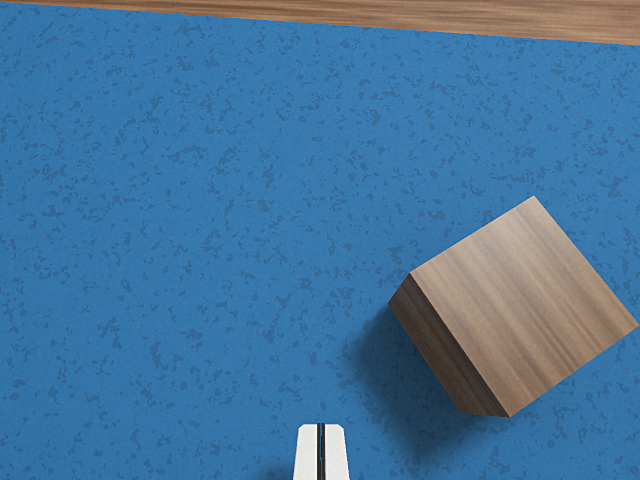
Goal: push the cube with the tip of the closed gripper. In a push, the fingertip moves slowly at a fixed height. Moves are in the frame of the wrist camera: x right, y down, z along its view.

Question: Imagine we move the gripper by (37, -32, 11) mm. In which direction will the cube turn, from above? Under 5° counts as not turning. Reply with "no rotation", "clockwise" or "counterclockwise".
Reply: clockwise

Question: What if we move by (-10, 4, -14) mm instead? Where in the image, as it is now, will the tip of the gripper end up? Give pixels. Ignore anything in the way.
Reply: (277, 468)
